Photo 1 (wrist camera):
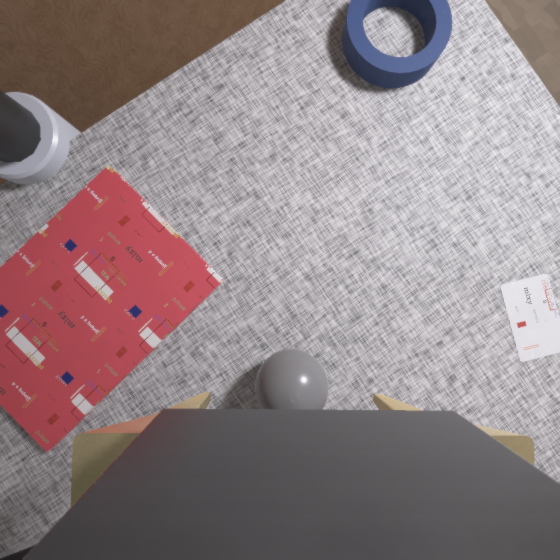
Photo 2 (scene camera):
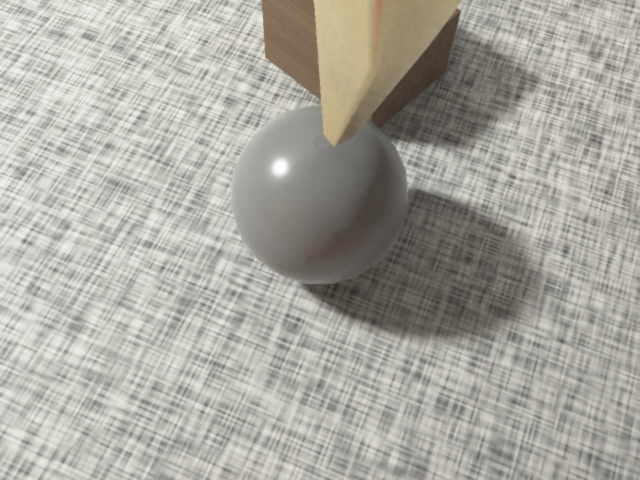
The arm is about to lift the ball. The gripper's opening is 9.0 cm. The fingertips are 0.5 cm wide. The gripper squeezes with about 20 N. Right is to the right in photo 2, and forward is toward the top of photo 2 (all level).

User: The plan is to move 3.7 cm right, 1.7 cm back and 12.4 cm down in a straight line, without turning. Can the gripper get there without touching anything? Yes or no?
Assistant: No
